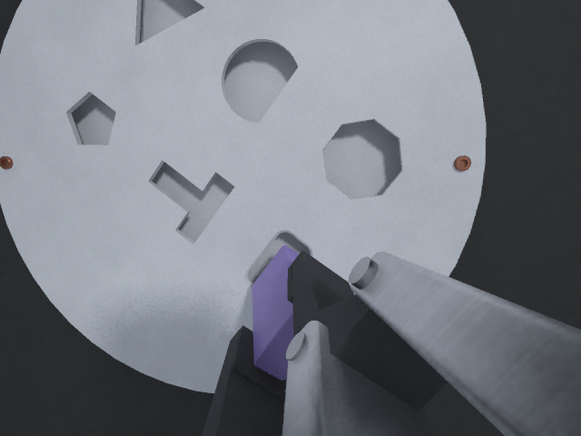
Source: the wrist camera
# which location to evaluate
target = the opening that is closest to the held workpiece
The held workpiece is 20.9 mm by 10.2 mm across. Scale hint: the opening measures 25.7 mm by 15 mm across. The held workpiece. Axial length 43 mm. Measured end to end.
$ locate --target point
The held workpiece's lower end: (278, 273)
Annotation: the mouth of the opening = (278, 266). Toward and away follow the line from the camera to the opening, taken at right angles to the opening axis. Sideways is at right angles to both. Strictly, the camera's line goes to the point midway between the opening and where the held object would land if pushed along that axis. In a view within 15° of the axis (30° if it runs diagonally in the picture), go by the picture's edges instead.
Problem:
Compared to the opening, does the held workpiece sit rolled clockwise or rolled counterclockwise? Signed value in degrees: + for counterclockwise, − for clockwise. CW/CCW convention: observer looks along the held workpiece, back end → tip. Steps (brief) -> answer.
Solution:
Across its tip, its midline runs from (261, 294) to (295, 251)
Matched to the opening, that would run from (261, 294) to (295, 251)
So it's rolled about 0°
Answer: 0

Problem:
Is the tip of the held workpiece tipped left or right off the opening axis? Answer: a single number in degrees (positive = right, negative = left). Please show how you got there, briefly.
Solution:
Tip at (278, 273)
30 mm back along its center line: (286, 316)
If it were straight, that would be at (260, 305)
The difference has a component of 28.6 px right
At about 3.52 px/mm, that's 28.6 / 3.52 = 8.1 mm
Its back end leans asin(8.1 / 30) = 16° that way, so its tip points left
Answer: -16

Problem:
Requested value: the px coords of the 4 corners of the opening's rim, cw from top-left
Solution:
(282, 228), (314, 253), (274, 303), (243, 279)

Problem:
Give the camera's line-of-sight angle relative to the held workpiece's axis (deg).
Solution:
24°

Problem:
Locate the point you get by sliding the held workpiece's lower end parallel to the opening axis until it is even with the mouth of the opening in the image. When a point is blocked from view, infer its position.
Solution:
(280, 268)
